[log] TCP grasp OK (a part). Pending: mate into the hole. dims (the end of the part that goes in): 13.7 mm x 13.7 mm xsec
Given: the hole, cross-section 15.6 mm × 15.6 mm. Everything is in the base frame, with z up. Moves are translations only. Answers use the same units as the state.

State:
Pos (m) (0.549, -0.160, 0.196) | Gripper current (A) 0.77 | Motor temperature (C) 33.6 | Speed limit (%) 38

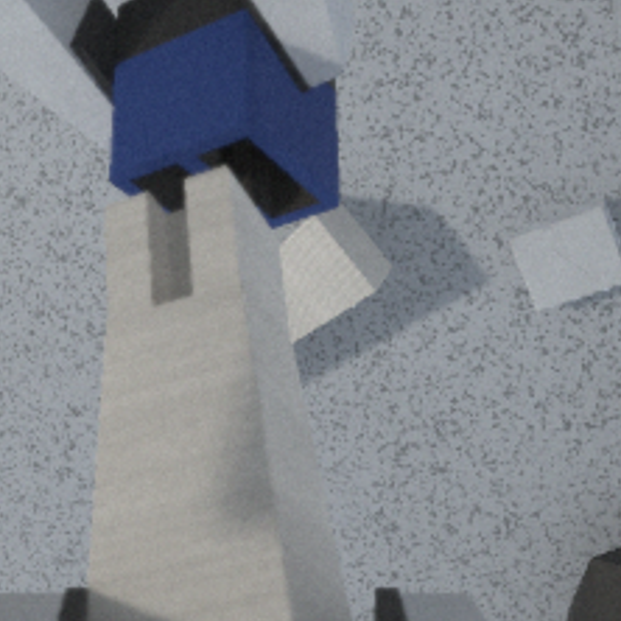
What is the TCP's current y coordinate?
-0.160 m
